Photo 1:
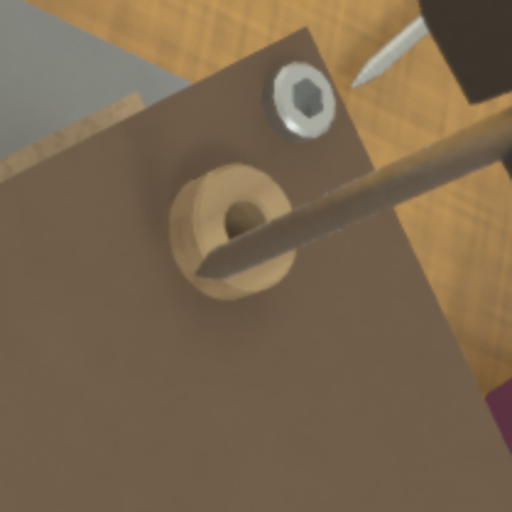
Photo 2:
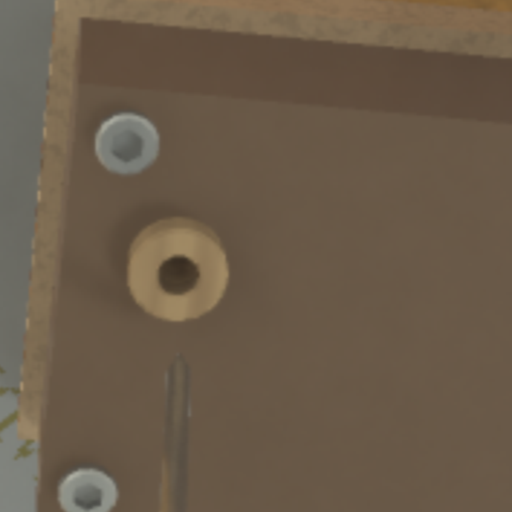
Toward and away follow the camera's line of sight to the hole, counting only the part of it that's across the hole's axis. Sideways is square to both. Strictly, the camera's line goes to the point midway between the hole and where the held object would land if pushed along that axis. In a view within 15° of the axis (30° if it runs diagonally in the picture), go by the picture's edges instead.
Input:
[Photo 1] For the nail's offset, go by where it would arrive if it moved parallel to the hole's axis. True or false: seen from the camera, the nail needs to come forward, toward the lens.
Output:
False

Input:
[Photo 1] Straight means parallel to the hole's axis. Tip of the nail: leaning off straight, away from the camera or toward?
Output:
Away

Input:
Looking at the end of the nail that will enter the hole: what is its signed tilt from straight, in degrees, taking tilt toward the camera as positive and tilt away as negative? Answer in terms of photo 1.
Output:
-9°

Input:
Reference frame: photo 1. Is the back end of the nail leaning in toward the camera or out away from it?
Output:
toward

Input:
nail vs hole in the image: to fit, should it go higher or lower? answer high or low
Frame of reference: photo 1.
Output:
high
